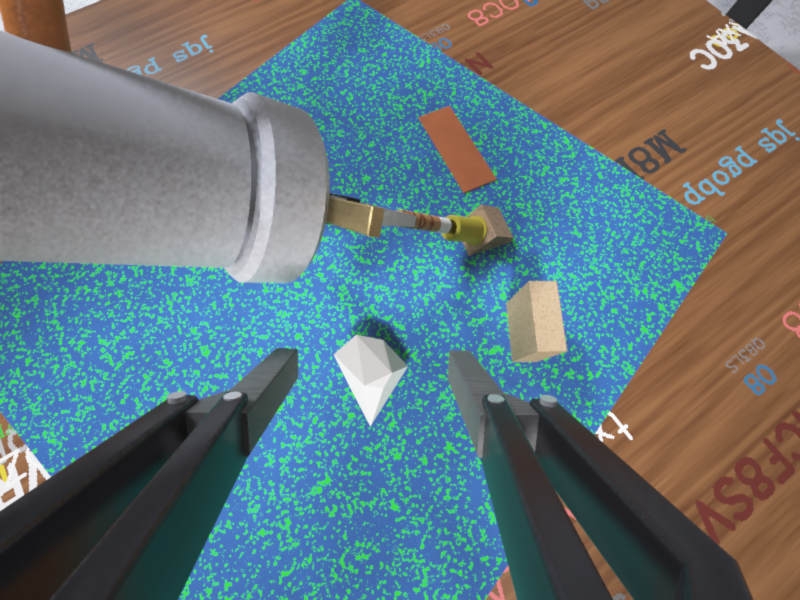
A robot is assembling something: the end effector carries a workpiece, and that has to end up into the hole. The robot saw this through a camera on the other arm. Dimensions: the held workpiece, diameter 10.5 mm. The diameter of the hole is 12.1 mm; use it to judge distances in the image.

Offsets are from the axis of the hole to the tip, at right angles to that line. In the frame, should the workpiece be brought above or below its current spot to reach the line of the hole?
Below

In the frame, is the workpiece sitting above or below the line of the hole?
Above

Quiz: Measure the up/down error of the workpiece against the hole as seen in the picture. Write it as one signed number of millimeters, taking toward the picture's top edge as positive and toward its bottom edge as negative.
+1.1 mm
